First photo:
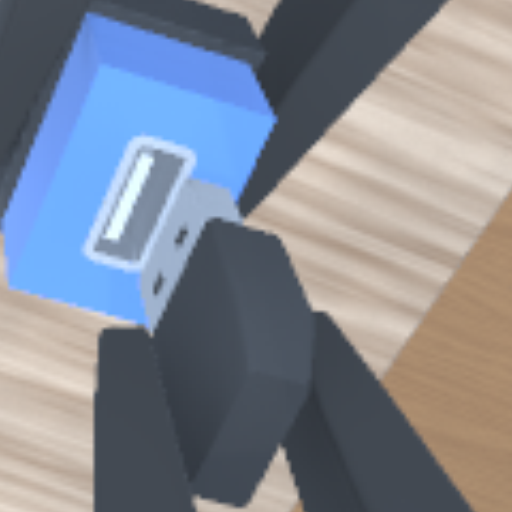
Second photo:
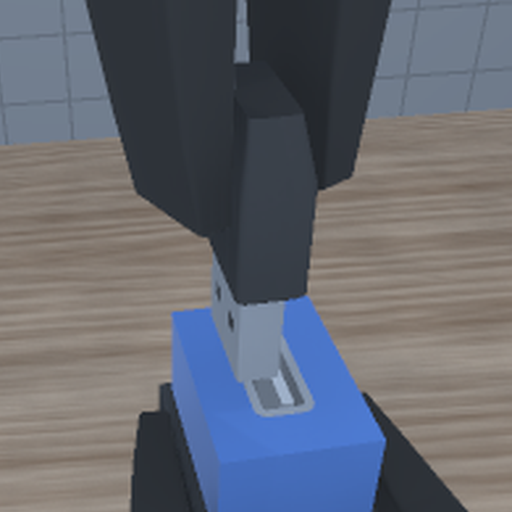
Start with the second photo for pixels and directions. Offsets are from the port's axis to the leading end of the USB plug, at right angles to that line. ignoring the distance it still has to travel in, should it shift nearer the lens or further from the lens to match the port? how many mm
further from the lens, 2 mm
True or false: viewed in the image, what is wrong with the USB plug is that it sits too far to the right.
False
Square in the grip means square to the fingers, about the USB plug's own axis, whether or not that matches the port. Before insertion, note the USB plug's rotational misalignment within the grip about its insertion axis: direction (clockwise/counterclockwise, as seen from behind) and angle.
Clockwise, 22°
